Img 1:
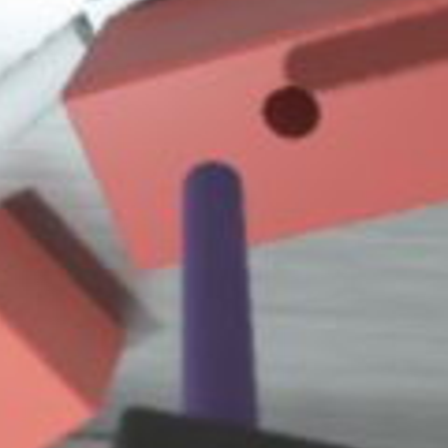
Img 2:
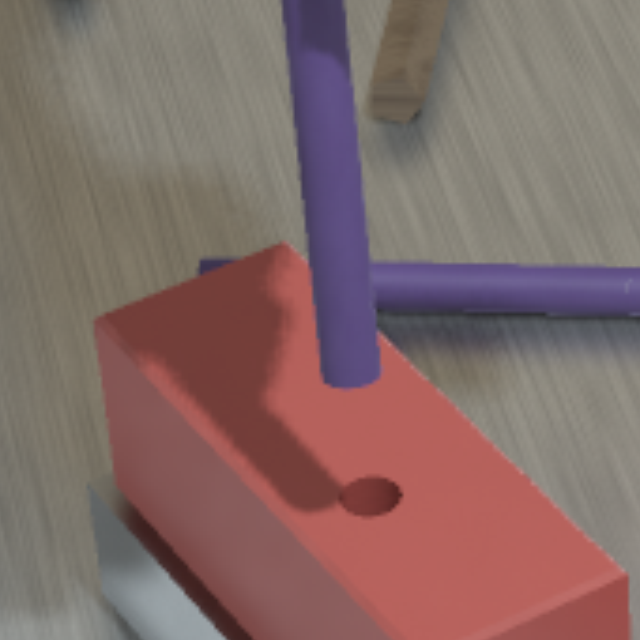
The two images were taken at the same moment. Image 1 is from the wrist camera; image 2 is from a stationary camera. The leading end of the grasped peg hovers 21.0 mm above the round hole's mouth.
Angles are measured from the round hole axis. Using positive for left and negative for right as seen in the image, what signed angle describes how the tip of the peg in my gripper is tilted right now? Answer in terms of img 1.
10°
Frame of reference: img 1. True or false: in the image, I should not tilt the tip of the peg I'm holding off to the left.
True
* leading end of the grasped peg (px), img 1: (212, 188)
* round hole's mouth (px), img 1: (291, 113)
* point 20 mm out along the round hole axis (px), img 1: (267, 199)
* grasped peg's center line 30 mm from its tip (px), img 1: (218, 370)
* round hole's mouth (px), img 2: (370, 496)
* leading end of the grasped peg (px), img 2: (351, 374)
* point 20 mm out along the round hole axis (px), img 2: (356, 348)
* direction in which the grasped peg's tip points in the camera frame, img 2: [0.06, 0.91, 0.42]
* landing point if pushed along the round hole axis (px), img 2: (366, 531)
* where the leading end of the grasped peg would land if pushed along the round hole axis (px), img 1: (243, 98)
